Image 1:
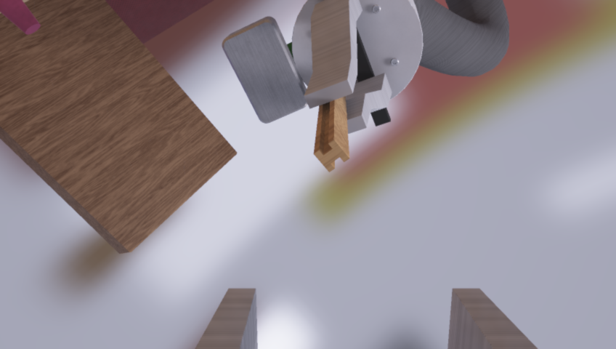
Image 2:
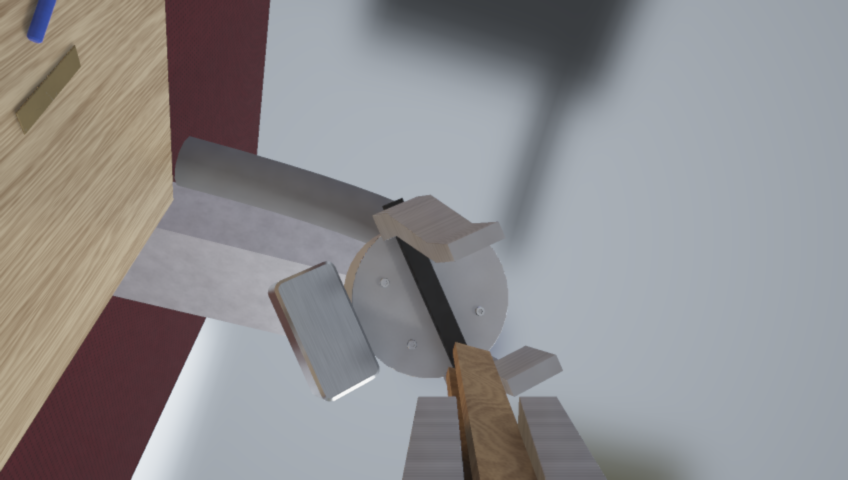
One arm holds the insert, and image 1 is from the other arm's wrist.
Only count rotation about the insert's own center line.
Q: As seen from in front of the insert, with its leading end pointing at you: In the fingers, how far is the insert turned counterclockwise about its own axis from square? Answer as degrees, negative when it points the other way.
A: +15
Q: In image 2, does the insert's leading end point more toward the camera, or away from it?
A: away
